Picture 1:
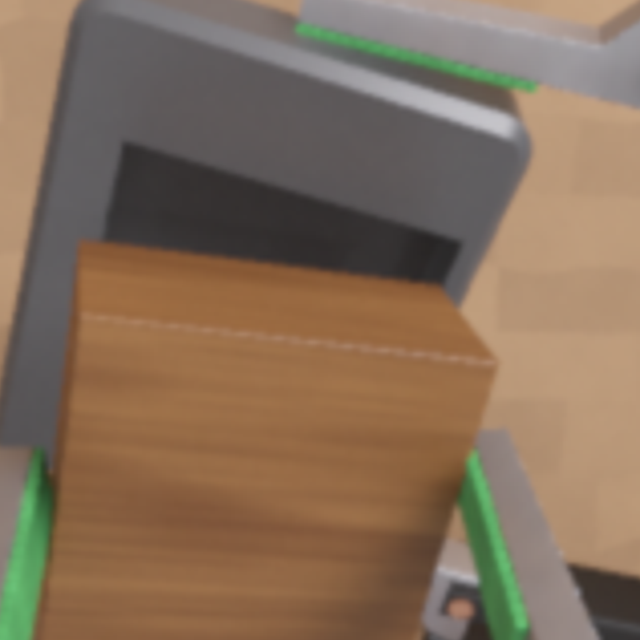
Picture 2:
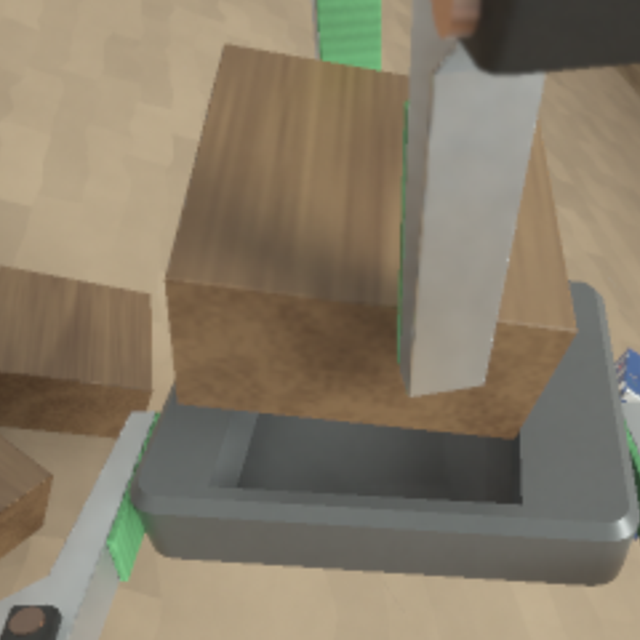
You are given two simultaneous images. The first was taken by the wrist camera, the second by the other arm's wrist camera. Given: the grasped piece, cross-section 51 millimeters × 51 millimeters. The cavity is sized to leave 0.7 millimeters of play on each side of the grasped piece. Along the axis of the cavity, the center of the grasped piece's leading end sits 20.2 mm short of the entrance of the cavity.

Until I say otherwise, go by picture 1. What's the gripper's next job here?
Swing the grasped piece's back end 10° left and 11° farther from the camera, pivoting on its leading end. Twist it 6° clockwise, as seen from its back end. Move the grasped piece 0.8 mm right and 2.9 mm closer to the camera. Then slide it straight in.

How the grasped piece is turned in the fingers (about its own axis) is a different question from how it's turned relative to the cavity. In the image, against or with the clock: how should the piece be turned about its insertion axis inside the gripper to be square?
against the clock

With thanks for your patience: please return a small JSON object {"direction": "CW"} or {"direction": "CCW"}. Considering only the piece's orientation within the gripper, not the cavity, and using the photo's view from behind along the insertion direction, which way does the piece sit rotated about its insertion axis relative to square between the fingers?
{"direction": "CW"}
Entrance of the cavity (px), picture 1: (248, 334)
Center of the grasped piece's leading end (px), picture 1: (233, 425)
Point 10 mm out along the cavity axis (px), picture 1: (244, 370)
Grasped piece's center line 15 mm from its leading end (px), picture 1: (247, 477)
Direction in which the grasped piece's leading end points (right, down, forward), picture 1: [-0.16, -0.46, 0.87]
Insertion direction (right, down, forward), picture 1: [0.03, -0.61, 0.79]
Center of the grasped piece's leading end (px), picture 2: (357, 298)
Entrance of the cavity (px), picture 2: (379, 384)
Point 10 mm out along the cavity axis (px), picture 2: (376, 345)
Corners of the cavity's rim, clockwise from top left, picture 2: (271, 294), (514, 303), (522, 504), (208, 486)
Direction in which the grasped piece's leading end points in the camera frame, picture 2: [-0.18, 0.56, 0.81]
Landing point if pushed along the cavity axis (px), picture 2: (363, 383)
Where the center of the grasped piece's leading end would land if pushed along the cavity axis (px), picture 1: (241, 348)

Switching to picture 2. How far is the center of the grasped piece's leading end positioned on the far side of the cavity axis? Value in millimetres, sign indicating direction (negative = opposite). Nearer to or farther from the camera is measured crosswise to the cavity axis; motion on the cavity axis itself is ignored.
0.7
